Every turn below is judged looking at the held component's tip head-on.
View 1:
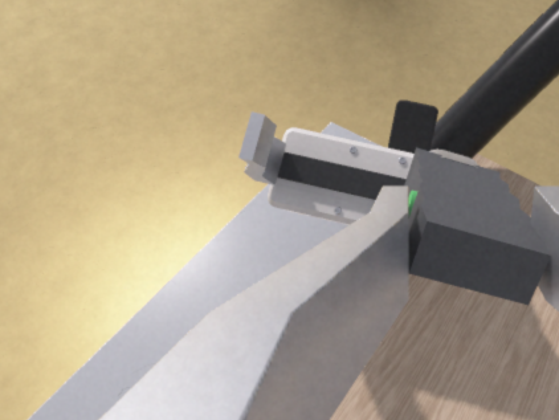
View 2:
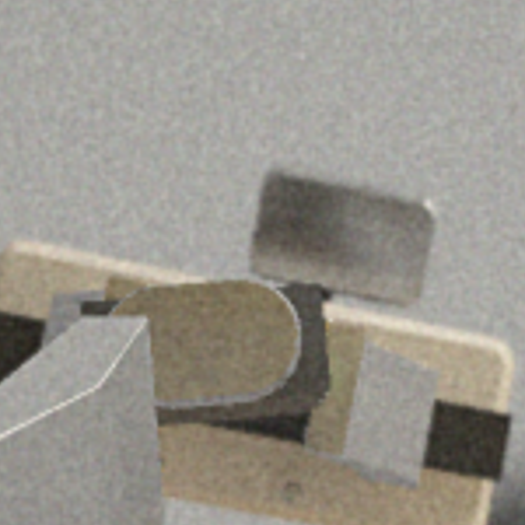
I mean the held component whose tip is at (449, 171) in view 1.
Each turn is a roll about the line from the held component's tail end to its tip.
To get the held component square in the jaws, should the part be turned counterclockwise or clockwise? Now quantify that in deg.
17 degrees clockwise

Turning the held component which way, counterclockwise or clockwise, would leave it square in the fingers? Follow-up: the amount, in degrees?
17 degrees clockwise
